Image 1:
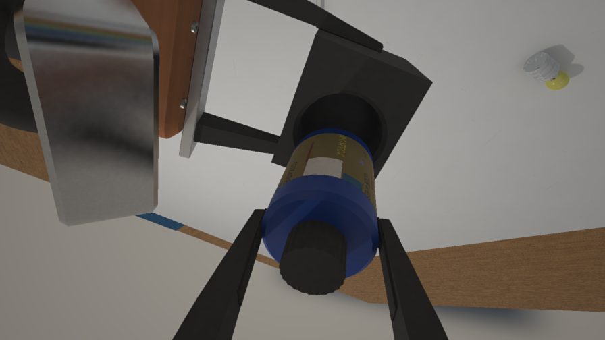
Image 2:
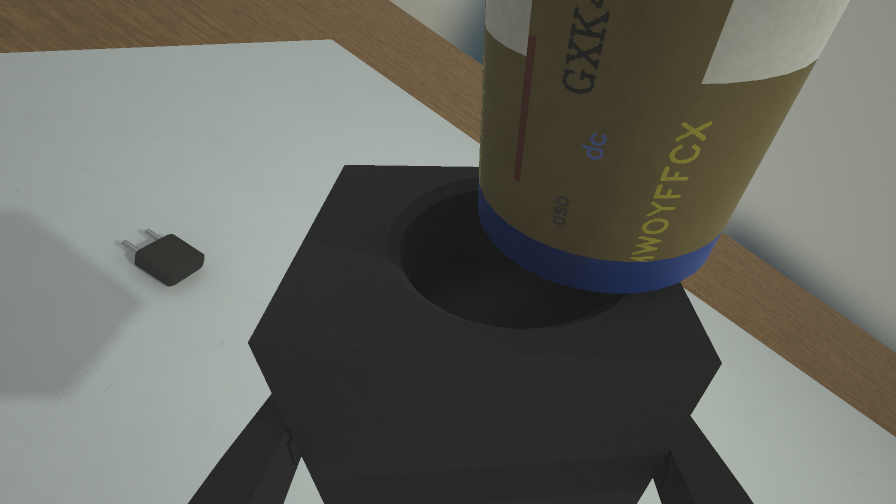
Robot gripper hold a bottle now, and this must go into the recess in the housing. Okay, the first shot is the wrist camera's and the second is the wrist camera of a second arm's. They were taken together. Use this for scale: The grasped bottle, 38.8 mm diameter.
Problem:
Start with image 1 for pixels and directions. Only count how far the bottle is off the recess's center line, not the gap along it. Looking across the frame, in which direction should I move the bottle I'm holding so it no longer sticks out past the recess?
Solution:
To the right.
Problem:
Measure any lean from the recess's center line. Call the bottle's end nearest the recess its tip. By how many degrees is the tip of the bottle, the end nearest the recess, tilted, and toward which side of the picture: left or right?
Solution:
4° to the right
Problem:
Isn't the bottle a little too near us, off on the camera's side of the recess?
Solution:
No
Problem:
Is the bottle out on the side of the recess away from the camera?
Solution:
Yes
